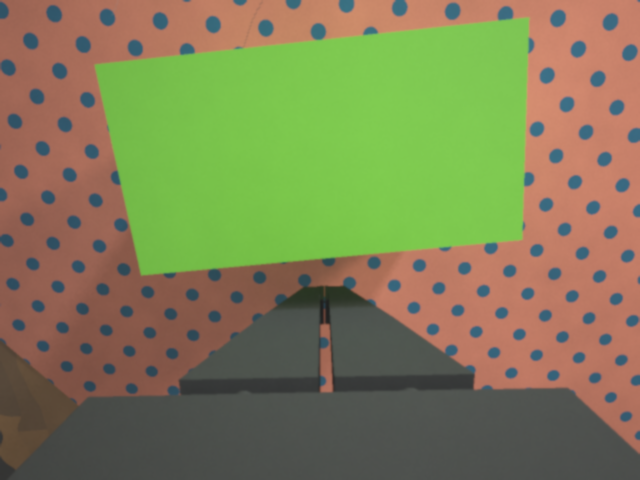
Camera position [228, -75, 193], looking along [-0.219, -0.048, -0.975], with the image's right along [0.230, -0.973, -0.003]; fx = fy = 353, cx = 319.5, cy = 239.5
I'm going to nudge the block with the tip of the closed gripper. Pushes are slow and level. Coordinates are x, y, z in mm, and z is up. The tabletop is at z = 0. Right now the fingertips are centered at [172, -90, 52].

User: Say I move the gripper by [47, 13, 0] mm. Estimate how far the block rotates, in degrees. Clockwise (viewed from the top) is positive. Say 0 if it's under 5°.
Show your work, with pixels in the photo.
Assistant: The push goes from [324, 297] to [319, 181].
In the photo, it goes mostly up.
The center of mass is at [320, 157].
The push's line passes through the center of mass.
Pushing up, through the center of mass, slides it with almost no turn.
Answer: 0

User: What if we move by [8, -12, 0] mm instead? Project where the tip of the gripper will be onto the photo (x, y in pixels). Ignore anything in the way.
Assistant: [356, 285]

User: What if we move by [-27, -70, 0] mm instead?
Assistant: [461, 384]
